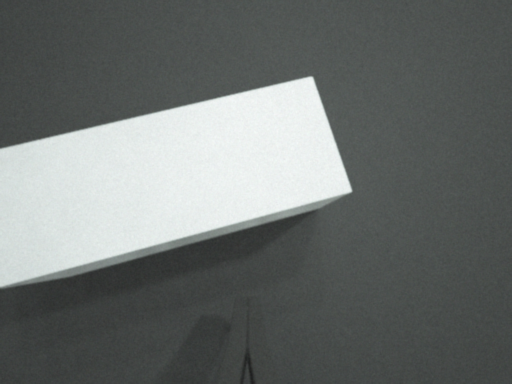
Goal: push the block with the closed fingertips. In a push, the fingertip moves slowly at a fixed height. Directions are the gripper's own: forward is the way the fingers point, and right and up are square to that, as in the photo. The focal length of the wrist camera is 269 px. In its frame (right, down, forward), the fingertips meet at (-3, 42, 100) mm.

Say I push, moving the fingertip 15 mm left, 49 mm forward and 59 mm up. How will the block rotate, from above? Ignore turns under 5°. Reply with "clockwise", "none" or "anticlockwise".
anticlockwise
